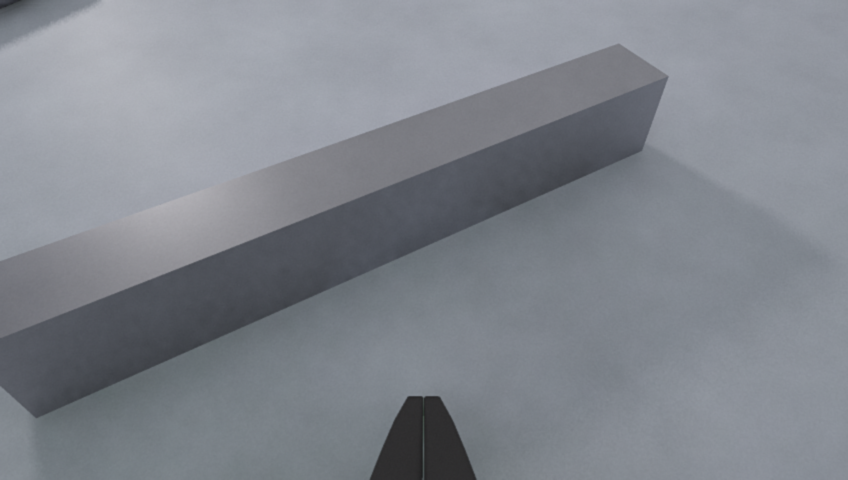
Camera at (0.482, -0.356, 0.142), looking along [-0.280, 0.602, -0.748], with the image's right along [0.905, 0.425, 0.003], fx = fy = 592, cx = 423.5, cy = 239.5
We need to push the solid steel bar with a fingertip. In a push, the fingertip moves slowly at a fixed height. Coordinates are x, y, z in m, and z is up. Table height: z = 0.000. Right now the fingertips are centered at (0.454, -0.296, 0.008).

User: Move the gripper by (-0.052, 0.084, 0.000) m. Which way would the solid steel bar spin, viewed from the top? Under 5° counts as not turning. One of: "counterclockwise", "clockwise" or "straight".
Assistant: counterclockwise
